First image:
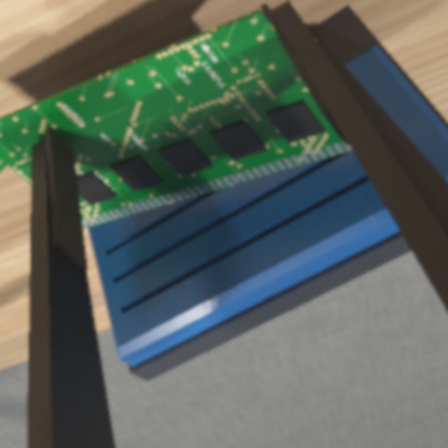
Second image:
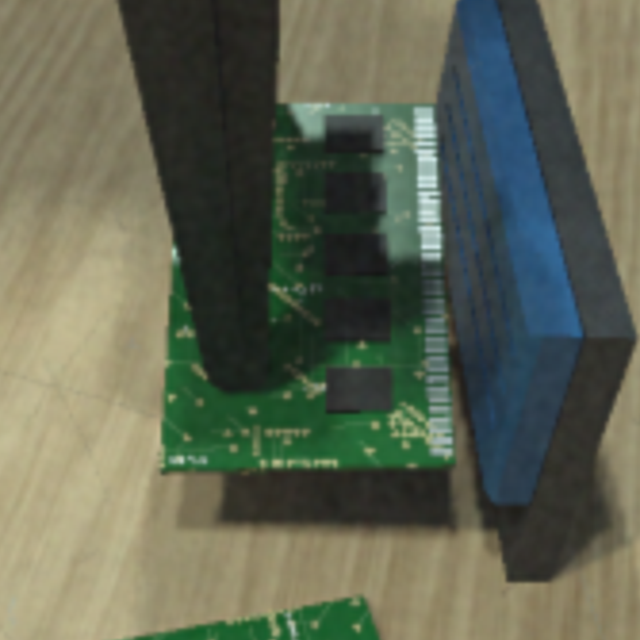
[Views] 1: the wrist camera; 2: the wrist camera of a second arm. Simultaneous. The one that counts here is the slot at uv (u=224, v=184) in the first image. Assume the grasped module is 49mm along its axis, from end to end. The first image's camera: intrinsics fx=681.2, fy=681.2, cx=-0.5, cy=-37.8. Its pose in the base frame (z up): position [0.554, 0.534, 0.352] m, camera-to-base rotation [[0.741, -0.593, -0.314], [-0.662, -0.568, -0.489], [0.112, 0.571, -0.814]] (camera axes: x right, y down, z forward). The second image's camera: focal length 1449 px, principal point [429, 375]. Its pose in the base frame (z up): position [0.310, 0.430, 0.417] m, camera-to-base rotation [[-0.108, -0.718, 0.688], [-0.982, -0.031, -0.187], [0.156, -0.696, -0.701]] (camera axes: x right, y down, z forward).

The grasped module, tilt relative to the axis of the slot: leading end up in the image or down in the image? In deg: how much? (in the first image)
down, 6.2°

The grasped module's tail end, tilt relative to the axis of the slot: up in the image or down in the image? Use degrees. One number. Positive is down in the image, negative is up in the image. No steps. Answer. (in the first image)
-6.2

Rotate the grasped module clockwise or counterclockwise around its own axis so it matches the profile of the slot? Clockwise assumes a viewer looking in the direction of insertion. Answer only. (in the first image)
counterclockwise

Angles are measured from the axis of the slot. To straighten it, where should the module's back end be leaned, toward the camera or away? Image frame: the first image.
It should be leaned toward the camera.

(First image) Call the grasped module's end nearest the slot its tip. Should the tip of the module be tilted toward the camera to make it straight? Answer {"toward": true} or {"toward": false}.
{"toward": false}

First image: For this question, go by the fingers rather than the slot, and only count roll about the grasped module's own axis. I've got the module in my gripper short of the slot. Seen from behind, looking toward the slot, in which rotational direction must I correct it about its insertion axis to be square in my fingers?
Counter-clockwise

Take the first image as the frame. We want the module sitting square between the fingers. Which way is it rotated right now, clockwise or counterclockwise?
Right now it's rotated clockwise, by 11.2°.

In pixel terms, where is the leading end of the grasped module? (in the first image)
[205, 190]

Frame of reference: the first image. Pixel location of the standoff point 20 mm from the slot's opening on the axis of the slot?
[183, 151]

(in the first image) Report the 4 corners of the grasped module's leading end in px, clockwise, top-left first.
[86, 223], [350, 145], [352, 150], [85, 228]

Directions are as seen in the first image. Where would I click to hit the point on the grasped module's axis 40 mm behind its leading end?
[119, 100]

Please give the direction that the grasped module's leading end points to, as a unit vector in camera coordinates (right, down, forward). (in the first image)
[0.63, 0.67, 0.40]

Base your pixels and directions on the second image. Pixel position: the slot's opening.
[465, 267]

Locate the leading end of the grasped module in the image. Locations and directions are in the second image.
[444, 272]

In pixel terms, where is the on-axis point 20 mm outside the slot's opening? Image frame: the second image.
[357, 262]

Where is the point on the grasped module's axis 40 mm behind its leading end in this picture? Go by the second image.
[220, 275]

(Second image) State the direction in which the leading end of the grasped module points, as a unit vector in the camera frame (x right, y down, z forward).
[1.00, -0.02, 0.05]

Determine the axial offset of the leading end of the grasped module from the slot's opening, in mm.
5 mm

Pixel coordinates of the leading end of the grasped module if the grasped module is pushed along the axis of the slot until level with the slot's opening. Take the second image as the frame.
[469, 273]

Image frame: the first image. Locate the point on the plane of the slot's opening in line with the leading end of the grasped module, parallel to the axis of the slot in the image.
[214, 198]
